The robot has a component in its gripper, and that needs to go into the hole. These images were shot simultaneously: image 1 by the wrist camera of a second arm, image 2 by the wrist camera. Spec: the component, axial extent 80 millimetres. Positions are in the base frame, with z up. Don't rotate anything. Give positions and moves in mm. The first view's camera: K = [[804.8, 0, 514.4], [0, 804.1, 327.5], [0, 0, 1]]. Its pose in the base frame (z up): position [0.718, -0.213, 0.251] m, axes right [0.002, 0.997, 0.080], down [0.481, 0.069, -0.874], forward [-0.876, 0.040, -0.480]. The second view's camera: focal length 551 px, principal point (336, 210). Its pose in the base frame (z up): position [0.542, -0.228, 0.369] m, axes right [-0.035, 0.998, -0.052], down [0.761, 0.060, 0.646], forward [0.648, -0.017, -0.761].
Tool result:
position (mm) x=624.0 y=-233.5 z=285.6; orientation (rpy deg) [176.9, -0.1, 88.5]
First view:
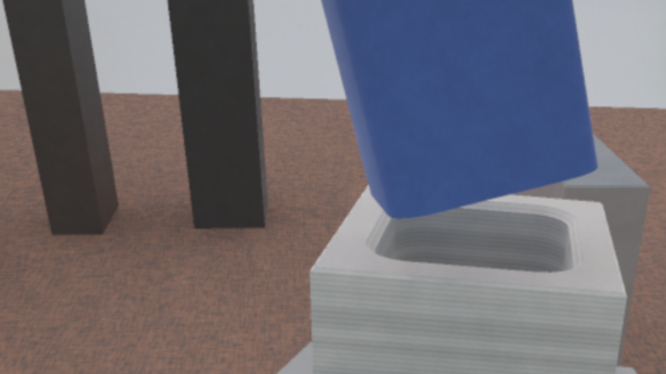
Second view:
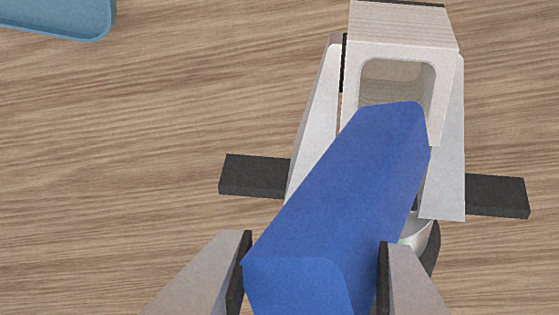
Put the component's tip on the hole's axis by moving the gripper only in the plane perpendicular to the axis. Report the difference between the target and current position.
x=-9.3 y=0.3 z=-0.5
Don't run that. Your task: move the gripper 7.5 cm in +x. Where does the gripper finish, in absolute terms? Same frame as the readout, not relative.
x=699.0 y=-233.5 z=285.6
